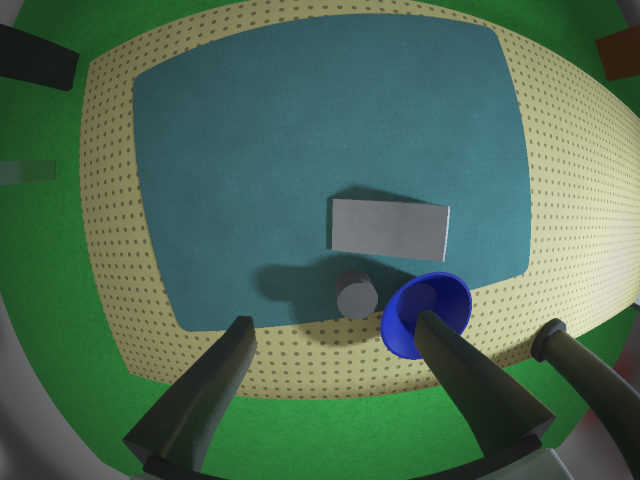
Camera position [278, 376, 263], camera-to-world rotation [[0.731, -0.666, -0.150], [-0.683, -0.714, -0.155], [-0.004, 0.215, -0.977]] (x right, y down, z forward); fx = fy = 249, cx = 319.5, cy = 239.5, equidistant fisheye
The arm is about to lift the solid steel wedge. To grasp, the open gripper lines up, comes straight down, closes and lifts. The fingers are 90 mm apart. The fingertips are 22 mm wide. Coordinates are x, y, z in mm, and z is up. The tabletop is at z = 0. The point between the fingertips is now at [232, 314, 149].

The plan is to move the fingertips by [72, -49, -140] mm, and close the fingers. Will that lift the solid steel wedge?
No
